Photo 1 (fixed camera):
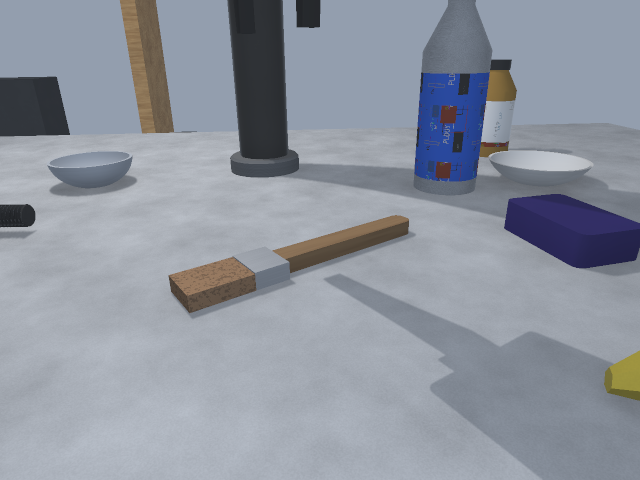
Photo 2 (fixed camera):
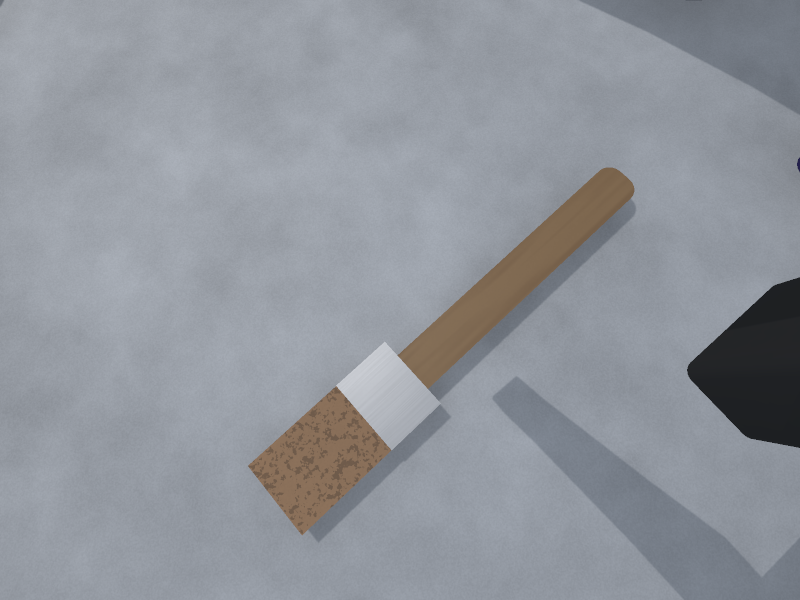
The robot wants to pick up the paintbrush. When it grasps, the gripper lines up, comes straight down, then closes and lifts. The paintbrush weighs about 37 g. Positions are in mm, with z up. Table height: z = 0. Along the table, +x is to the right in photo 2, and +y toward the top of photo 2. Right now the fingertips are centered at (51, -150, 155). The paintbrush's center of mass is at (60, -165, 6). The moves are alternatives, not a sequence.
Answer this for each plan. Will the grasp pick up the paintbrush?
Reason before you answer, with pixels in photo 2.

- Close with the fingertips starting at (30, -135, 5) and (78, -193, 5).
Open fingertips: (365, 284) and (480, 422)
Their height above the table: 5 mm
Way in: clear.
The fingers overlap it by 7 mm from their tips.
Width at the pads: 17 mm
Once gripped, the pads press on it head-on.
Weight: about 37 g
Center of mass: (435, 351), 5 mm horizontally from the middle of where it's gripped
The pads can hold that.
Answer: Yes

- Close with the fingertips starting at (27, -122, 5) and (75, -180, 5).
Open fingertips: (358, 255) and (471, 389)
Their height above the table: 5 mm
Way in: clear.
The fingers overlap it by 7 mm from their tips.
Width at the pads: 17 mm
Once gripped, the pads press on it head-on.
Weight: about 37 g
Center of mass: (435, 351), 1 mm horizontally from the middle of where it's gripped
The pads can hold that.
Answer: Yes
